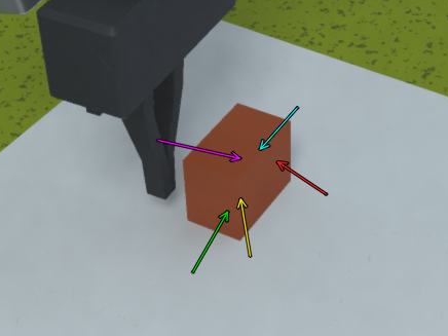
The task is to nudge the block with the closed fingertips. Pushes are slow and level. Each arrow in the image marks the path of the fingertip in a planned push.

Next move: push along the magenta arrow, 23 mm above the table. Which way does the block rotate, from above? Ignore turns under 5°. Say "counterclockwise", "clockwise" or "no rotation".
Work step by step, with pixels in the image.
The push goes from [157, 140] to [239, 158].
In the image, it goes mostly right.
The center of mass is at [238, 170].
The push's line passes above the center of mass.
Pushing right, above the center of mass, turns it clockwise.
Answer: clockwise
